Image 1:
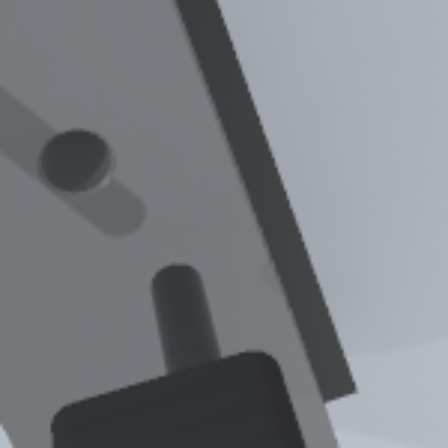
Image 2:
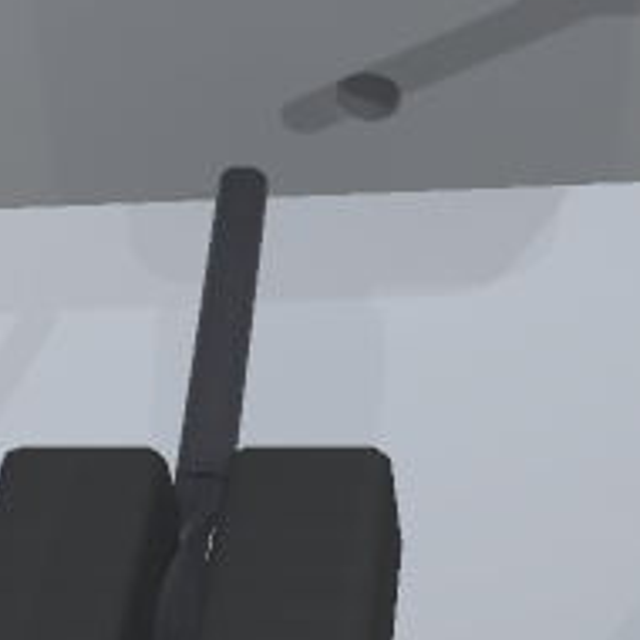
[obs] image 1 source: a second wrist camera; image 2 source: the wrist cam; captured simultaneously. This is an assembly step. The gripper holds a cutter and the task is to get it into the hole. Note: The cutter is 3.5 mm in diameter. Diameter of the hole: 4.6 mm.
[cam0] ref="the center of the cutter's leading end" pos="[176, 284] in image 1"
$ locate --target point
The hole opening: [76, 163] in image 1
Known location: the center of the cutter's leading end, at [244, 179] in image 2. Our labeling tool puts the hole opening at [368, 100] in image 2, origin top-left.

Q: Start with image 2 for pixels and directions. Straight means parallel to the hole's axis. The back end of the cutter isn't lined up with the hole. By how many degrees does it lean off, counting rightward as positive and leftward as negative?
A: +3°
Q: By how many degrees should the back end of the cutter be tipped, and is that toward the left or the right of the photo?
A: 3°, toward the left.
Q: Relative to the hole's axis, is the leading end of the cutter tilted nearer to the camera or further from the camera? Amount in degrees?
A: Further, 1°
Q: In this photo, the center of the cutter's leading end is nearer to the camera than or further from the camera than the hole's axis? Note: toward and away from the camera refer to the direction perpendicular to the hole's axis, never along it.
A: Further
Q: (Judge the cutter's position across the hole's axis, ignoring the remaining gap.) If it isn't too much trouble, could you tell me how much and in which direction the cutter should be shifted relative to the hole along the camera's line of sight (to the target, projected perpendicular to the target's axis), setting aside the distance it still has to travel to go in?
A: 5.6 mm toward the camera
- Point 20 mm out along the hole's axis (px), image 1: [99, 330]
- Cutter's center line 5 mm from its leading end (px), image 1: [184, 322]
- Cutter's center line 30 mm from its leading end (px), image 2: [194, 552]
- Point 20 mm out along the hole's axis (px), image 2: [340, 316]
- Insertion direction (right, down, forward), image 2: [-0.01, -0.65, 0.76]
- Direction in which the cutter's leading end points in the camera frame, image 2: [-0.06, -0.65, 0.76]
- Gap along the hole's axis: 4.2 mm
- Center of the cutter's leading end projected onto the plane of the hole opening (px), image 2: [252, 139]
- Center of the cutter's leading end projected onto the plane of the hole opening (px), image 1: [169, 252]
